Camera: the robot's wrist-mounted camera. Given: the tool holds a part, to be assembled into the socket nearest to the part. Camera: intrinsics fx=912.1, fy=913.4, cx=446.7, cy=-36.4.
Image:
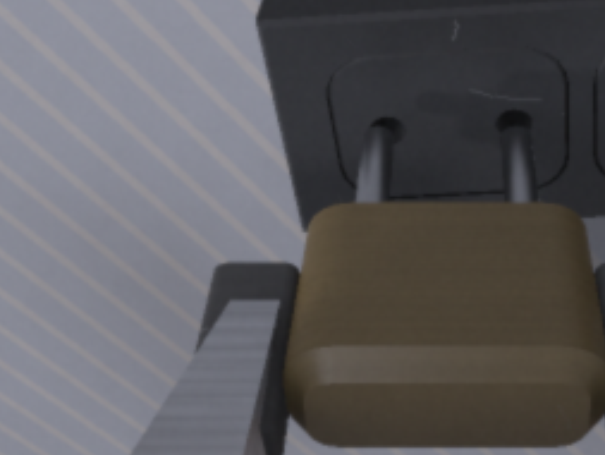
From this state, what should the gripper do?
Turn the part 4 deg anticlockwise, as seen from its tail end. Shift the part 0.5 mm to the right and 5.7 mm away from the viewer. Then slide it straight in.

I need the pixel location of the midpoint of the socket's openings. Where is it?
(450, 127)

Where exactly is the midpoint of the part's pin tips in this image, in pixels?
(447, 135)

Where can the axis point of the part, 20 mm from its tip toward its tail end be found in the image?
(447, 249)

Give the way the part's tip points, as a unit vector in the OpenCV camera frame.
[0.00, -0.52, 0.85]

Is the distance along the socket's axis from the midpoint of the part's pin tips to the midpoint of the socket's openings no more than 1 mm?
No

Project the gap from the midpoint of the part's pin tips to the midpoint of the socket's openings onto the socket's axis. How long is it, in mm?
8.2 mm

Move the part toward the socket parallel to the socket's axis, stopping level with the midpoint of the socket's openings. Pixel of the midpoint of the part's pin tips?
(447, 97)

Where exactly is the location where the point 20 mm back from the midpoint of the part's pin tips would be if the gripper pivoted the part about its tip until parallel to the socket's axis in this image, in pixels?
(447, 249)
